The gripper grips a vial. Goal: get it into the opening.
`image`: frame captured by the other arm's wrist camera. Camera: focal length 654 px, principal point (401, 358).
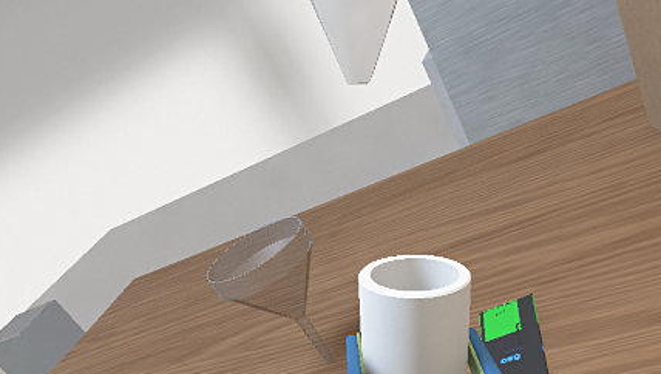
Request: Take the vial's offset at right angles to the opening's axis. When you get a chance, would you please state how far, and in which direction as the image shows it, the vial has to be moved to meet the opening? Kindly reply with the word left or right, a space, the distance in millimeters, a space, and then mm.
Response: right 9.6 mm
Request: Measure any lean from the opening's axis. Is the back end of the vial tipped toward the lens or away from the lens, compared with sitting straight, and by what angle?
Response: Away from the lens, 3°
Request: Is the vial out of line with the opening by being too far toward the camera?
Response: Yes
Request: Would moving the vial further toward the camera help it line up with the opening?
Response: No
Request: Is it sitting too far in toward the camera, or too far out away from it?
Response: Too far in toward the camera
